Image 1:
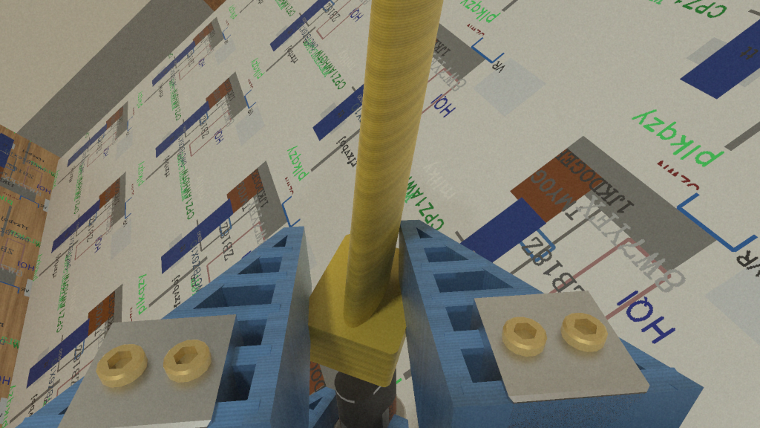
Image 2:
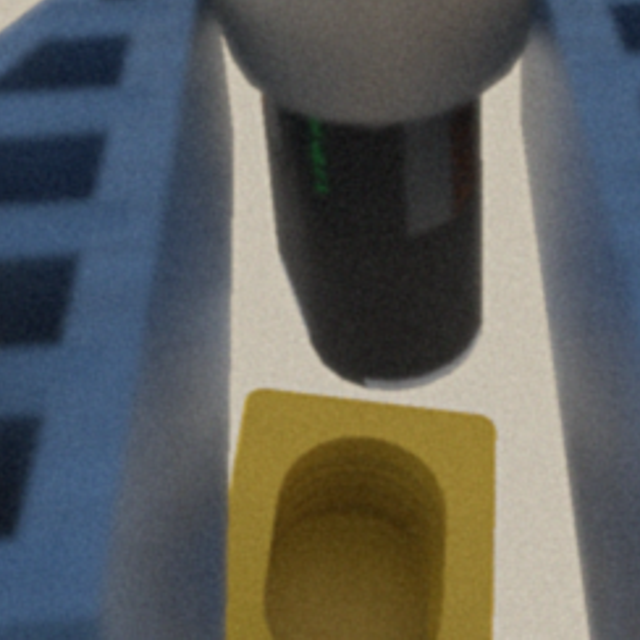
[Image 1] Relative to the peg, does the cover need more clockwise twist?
Yes.

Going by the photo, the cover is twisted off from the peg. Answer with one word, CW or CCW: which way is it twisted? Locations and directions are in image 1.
CCW

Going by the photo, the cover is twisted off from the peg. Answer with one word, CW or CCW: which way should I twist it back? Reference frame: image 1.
CW

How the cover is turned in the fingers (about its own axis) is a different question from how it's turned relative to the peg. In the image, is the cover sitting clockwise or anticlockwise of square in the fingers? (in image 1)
clockwise

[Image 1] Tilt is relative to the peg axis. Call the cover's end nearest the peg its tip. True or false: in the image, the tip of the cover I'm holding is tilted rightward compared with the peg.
False

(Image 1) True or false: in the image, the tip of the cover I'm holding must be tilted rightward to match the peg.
True

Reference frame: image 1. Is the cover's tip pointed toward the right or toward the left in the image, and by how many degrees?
Toward the left, 8°

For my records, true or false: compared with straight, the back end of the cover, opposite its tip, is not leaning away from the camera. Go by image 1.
True

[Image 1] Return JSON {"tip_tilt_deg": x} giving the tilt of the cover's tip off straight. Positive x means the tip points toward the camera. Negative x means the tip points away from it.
{"tip_tilt_deg": -5}

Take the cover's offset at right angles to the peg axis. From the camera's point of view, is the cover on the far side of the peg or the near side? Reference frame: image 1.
The near side
